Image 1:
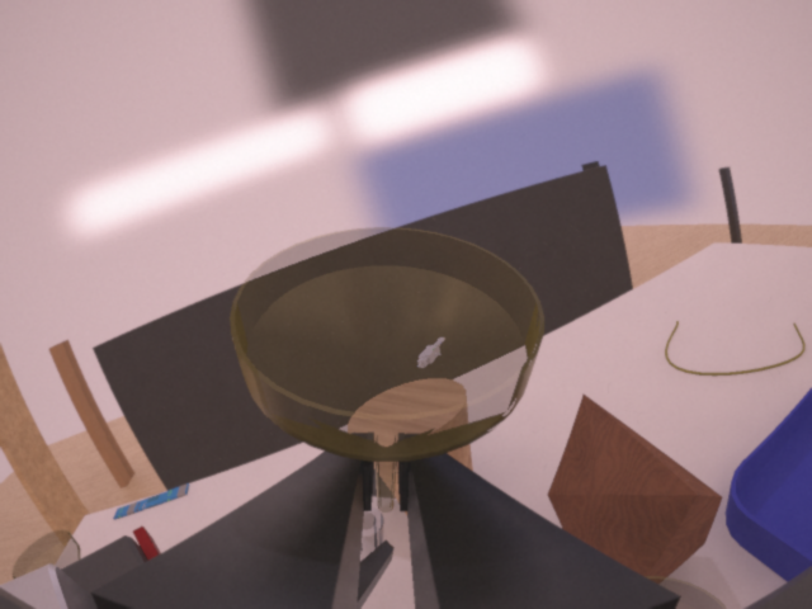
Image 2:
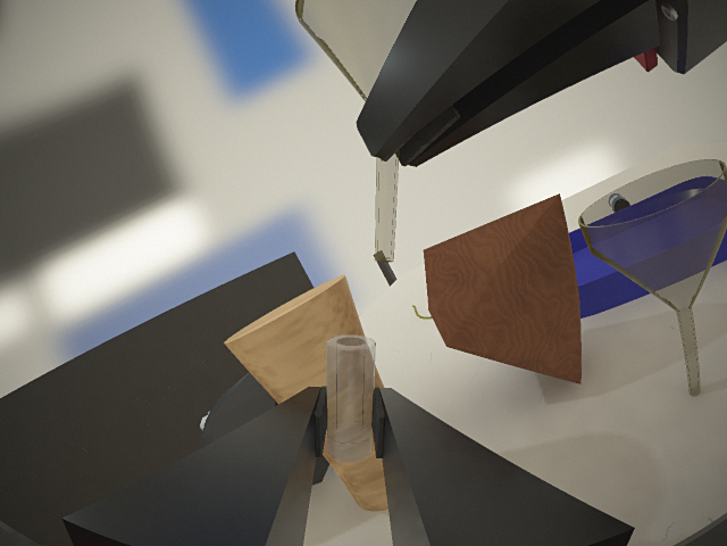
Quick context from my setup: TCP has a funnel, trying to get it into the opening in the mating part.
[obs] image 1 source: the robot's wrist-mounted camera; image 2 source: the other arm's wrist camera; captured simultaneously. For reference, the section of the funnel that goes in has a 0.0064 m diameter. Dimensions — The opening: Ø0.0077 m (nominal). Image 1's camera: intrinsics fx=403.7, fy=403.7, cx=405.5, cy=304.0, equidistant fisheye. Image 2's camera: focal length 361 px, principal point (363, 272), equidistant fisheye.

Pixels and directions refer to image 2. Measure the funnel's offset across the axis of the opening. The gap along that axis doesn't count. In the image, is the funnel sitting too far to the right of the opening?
Yes

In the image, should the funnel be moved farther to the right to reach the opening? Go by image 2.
No

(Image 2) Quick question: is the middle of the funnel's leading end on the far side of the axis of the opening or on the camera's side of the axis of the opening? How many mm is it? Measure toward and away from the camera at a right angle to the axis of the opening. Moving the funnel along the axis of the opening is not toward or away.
2.3 mm to the far side
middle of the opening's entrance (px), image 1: (365, 520)
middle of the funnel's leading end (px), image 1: (385, 505)
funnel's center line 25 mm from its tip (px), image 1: (385, 467)
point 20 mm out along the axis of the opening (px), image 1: (363, 496)
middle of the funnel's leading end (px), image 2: (384, 261)
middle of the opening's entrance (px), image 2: (351, 341)
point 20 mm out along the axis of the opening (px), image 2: (352, 267)
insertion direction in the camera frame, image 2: [-0.03, 0.99, 0.12]
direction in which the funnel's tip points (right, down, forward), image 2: [-0.03, 0.99, 0.13]
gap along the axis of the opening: 21.8 mm
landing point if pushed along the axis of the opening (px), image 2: (381, 339)
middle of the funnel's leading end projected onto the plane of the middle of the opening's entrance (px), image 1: (385, 530)
